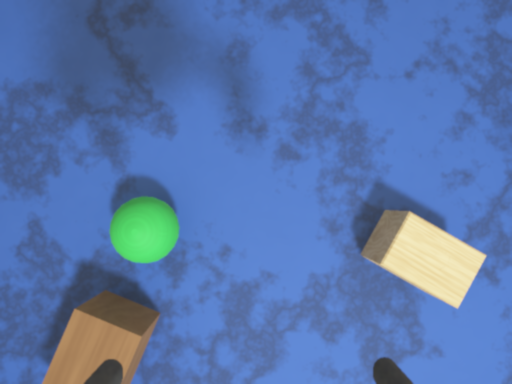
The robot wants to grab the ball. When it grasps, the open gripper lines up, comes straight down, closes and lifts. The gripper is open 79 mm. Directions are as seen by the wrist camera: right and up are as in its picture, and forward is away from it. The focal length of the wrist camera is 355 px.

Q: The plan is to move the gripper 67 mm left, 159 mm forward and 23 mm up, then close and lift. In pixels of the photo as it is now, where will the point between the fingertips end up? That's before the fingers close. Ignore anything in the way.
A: [165, 236]

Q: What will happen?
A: It's held firmly, and lifts cleanly.

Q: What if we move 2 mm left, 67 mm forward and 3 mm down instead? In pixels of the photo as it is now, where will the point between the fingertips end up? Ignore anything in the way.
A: [248, 311]

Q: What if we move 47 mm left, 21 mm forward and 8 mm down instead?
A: [126, 365]

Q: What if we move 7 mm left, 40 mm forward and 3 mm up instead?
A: [234, 317]
